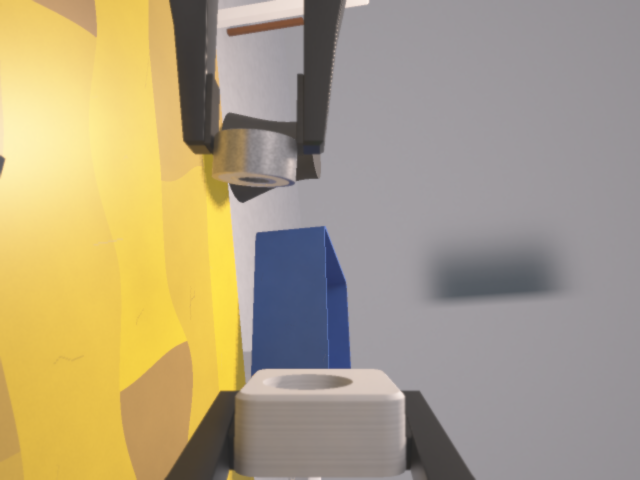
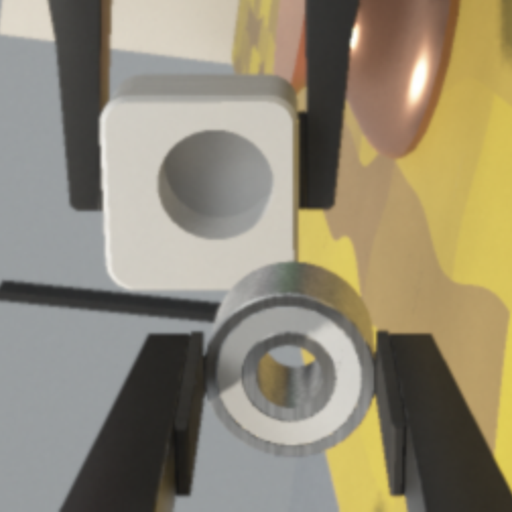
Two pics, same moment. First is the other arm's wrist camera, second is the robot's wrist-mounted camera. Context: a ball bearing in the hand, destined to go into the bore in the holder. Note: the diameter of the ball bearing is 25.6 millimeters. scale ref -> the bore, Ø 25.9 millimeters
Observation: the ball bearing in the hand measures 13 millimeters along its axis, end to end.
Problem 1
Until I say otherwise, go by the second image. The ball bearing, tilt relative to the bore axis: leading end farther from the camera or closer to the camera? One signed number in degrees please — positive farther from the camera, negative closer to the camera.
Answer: 4

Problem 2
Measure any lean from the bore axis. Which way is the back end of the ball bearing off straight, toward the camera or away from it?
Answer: Toward the camera, by 4°.
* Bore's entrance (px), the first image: (308, 381)
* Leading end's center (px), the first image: (253, 180)
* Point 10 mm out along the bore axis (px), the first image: (308, 345)
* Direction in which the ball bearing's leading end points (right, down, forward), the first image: [-0.06, 1.00, -0.05]
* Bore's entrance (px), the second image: (215, 185)
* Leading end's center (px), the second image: (293, 337)
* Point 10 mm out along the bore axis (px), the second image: (212, 203)
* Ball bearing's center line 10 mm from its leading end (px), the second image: (289, 368)
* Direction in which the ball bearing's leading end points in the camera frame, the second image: [0.06, -0.13, 0.99]
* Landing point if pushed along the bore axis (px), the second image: (292, 194)
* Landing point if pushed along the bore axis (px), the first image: (250, 379)
